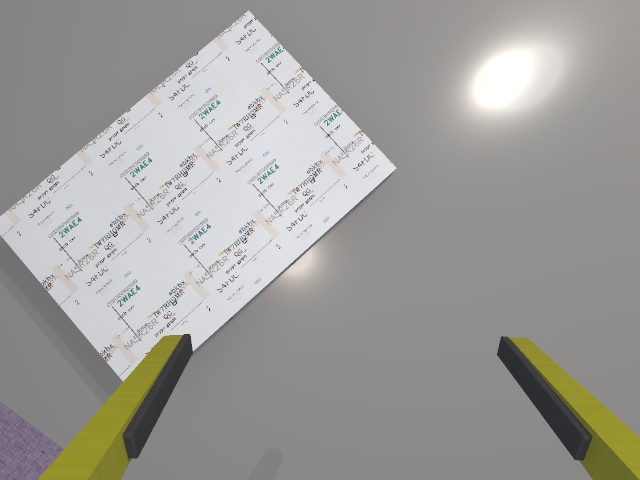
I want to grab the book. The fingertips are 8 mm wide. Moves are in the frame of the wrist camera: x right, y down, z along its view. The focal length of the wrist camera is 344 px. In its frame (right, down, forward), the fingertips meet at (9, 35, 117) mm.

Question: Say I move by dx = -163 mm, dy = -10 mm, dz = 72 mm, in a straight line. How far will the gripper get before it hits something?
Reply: All the way

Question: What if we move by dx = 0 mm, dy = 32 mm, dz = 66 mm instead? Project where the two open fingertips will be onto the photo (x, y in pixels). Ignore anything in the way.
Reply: (238, 366) and (434, 368)

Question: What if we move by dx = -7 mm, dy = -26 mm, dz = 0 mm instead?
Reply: (172, 267) and (478, 269)
